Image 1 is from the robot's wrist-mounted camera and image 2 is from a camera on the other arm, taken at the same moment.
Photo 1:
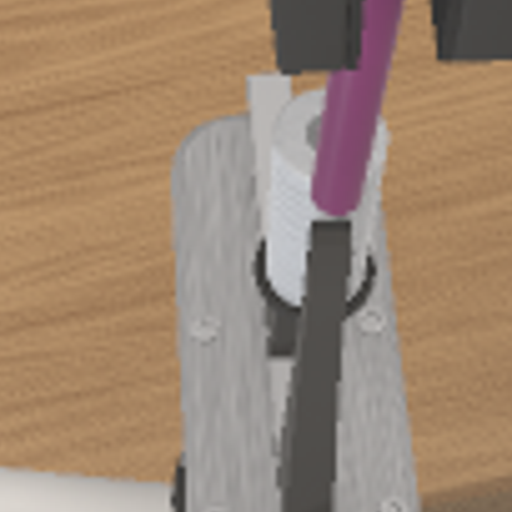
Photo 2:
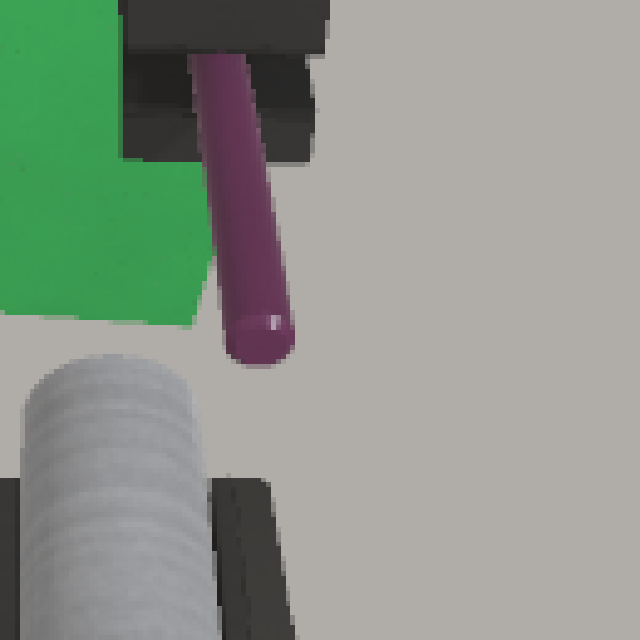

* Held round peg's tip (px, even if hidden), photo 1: (335, 196)
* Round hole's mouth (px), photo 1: (330, 134)
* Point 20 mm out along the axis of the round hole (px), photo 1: (342, 33)
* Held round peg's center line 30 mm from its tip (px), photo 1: (365, 36)
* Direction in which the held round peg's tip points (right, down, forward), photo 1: [0.03, 0.49, 0.87]
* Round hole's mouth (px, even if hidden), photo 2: (110, 416)
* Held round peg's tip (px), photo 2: (261, 347)
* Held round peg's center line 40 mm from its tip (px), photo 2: (220, 74)
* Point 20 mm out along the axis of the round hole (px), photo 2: (102, 246)
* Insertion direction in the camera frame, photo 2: [0.00, 0.69, -0.73]
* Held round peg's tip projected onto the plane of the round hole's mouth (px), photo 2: (269, 406)
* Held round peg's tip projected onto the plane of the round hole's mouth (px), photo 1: (331, 224)
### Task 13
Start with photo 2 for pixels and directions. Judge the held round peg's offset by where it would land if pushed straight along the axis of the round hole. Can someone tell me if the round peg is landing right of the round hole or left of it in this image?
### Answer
It's landing right of it.
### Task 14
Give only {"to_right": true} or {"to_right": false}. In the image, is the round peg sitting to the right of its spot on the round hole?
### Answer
{"to_right": true}
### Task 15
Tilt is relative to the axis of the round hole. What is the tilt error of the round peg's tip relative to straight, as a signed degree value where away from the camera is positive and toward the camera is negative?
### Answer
-2°
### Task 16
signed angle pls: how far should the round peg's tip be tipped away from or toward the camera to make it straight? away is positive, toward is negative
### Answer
+2°
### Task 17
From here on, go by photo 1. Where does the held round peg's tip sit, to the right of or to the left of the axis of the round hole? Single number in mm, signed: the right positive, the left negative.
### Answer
1.4
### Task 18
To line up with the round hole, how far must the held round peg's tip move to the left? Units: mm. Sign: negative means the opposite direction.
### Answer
1.4
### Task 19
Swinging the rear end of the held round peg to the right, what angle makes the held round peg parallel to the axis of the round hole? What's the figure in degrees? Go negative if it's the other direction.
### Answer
-2
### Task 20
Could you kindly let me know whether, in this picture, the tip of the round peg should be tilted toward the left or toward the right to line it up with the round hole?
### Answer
The tip should be tilted toward the right.
